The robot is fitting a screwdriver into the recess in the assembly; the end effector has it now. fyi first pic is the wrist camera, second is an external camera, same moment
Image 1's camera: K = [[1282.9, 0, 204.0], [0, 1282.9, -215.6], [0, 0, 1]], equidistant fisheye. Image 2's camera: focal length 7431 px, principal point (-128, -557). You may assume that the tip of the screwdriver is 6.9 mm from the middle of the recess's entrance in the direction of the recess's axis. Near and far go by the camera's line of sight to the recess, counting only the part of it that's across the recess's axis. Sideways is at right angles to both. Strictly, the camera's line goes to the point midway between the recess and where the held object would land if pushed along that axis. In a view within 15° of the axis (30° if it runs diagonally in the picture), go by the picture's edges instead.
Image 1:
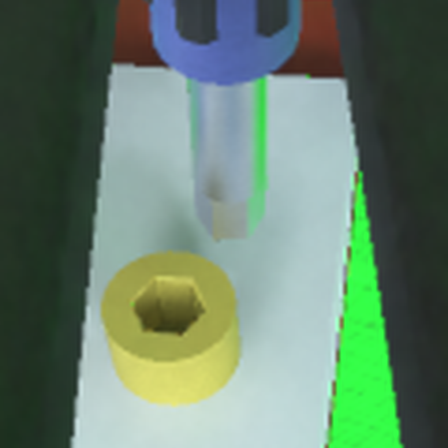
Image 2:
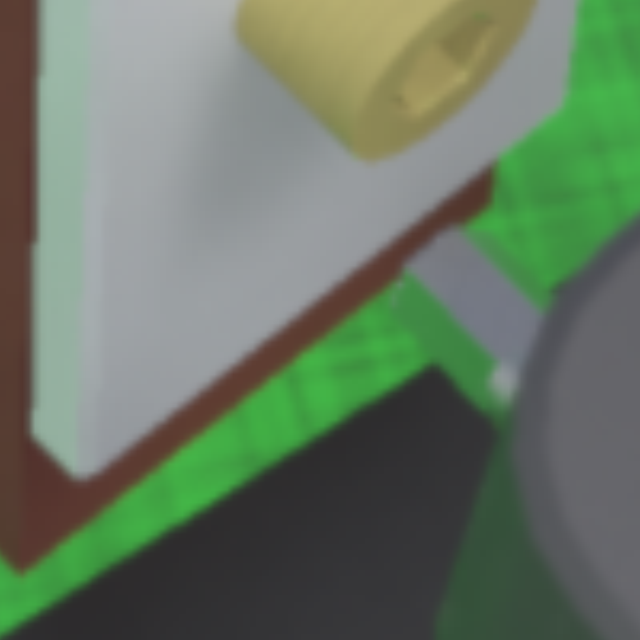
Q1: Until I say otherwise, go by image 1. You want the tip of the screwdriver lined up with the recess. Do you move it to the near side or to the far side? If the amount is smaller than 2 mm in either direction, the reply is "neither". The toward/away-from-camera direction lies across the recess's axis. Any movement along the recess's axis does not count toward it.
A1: near side
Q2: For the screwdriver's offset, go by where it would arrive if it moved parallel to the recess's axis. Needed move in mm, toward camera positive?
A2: 8 mm
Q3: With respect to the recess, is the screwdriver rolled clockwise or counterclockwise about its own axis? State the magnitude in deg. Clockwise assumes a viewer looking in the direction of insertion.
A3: counterclockwise, 9.3°
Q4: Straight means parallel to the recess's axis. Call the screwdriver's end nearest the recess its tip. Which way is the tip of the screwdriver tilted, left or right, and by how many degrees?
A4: Left, 1.7 degrees
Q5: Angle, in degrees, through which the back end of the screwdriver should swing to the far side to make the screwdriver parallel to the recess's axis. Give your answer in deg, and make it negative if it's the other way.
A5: +5.9
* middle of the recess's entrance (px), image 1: (168, 304)
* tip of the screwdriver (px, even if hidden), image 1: (230, 216)
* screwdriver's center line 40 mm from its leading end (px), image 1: (225, 8)
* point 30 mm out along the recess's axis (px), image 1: (143, 153)
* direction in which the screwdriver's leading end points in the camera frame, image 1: [0.03, 0.77, 0.63]
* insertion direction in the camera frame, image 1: [0.07, 0.83, 0.55]
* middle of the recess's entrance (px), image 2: (445, 65)
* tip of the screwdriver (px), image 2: (433, 266)
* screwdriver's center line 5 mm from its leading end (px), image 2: (482, 316)
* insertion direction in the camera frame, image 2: [-0.65, -0.63, 0.43]
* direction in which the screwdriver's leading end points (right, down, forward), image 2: [-0.60, -0.60, 0.53]
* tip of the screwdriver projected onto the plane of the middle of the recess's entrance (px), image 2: (362, 196)
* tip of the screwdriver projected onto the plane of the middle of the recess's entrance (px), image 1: (233, 247)
